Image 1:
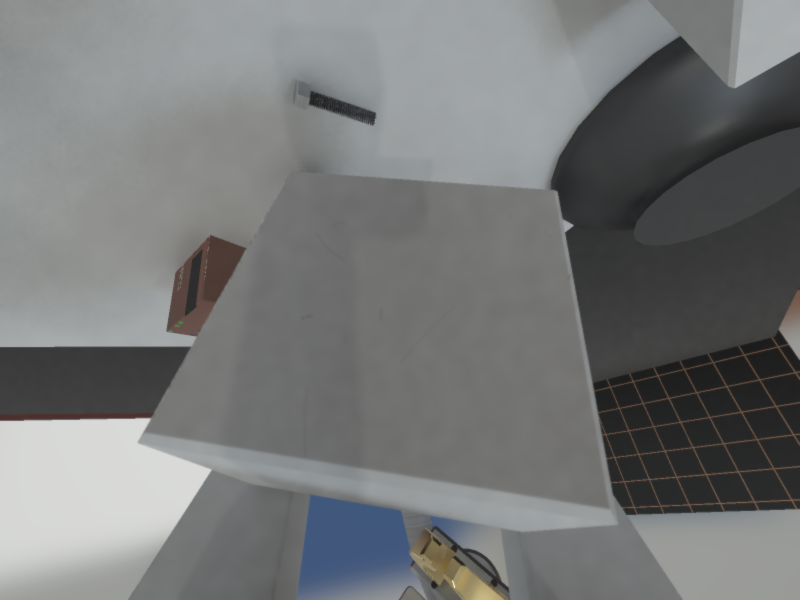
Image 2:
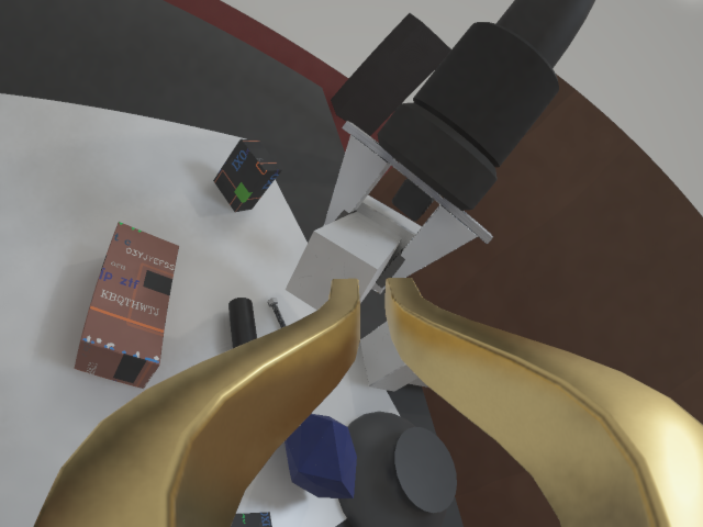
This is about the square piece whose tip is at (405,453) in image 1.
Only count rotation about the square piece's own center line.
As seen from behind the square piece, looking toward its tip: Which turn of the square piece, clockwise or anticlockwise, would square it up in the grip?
Anticlockwise
